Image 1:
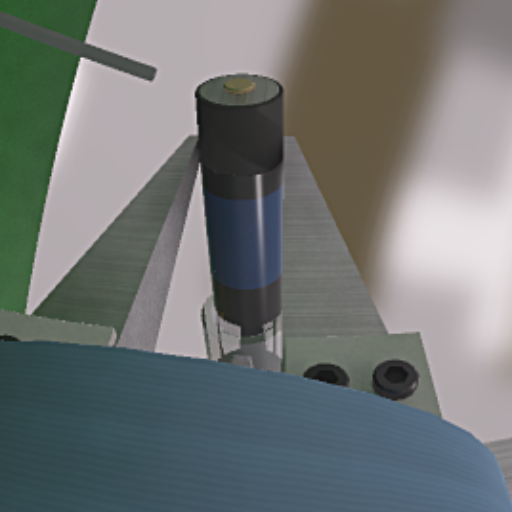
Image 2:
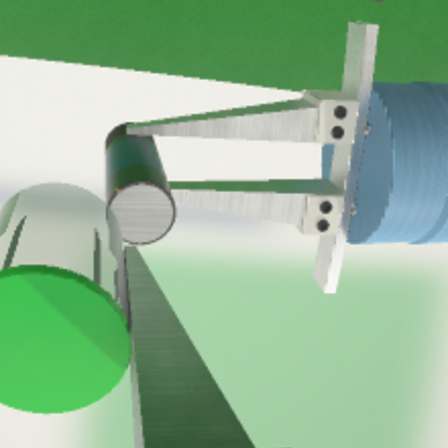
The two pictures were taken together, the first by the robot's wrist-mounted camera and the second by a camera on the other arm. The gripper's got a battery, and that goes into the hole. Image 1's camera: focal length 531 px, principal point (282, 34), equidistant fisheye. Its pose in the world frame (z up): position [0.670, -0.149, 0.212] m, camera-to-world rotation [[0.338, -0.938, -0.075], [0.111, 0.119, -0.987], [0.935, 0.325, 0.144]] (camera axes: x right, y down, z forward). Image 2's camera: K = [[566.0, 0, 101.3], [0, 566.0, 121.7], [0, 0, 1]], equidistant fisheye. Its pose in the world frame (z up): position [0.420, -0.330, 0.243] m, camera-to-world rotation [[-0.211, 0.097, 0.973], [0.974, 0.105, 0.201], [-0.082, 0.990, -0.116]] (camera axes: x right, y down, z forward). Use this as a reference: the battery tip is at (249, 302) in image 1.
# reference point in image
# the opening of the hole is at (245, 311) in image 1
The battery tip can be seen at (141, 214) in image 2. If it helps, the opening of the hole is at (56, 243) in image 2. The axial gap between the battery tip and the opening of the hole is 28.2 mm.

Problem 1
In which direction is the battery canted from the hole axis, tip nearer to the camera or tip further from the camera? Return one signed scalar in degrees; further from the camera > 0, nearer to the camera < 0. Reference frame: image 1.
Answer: 0
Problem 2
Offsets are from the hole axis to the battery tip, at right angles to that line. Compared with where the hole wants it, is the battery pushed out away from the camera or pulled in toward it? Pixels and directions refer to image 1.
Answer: Pulled in
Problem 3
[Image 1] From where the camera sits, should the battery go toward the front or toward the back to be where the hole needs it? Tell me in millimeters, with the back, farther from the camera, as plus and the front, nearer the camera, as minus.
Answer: +23.1 mm
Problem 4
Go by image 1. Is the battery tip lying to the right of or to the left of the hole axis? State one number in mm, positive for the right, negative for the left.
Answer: 1.3
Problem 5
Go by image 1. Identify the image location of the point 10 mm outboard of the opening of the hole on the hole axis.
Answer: (244, 293)
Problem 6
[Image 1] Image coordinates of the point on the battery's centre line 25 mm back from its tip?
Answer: (245, 239)
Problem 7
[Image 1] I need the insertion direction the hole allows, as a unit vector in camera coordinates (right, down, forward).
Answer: [0.00, 0.96, 0.29]
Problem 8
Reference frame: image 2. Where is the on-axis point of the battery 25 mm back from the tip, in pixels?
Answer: (136, 184)
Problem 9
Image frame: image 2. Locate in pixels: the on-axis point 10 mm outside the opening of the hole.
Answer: (59, 226)
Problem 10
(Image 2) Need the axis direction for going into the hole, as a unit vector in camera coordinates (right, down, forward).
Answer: [0.00, 0.25, -0.97]
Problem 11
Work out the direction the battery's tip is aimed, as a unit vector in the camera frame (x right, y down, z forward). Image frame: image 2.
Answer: [0.00, 0.25, -0.97]
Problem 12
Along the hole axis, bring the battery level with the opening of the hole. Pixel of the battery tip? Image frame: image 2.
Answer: (148, 259)
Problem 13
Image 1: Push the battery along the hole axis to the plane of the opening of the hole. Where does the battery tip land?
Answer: (252, 359)
